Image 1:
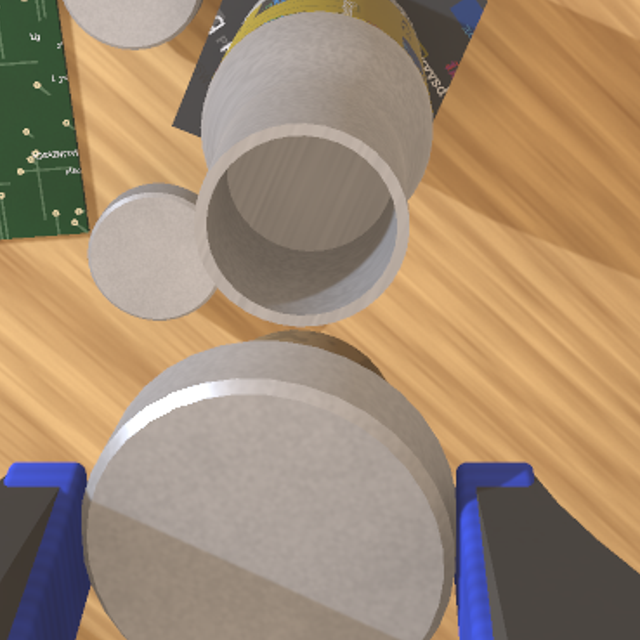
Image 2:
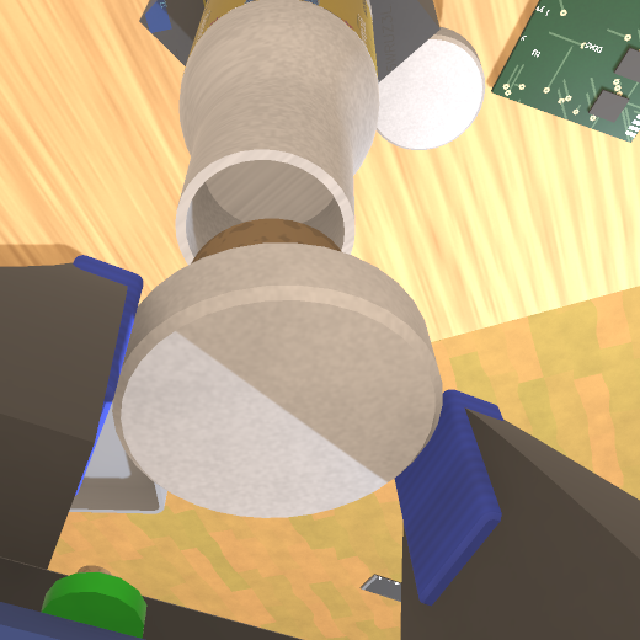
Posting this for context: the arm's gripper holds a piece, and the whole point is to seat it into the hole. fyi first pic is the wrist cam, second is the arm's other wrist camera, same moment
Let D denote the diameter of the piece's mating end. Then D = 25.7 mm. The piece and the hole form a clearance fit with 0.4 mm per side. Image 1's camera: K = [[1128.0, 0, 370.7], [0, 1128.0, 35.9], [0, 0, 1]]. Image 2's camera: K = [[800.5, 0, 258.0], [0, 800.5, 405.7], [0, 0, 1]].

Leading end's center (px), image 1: [303, 415]
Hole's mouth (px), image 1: [301, 227]
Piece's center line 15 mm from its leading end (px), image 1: [279, 498]
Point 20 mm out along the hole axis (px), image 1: [291, 289]
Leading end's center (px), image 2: [268, 290]
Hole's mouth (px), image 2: [264, 233]
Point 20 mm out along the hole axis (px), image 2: [256, 307]
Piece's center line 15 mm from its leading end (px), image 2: [274, 369]
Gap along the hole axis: 30 mm
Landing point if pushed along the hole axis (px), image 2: [280, 175]
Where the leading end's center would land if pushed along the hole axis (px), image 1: [315, 299]
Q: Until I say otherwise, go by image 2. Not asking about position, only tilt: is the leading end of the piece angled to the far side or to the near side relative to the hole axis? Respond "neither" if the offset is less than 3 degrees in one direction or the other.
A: neither
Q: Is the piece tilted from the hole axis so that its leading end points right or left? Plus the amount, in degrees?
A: 6 degrees left
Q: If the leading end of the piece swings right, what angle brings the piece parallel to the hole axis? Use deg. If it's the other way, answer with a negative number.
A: 6
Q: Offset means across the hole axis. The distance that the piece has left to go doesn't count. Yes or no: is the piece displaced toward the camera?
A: Yes
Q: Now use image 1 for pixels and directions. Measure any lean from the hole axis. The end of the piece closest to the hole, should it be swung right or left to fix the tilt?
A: It should be swung left.
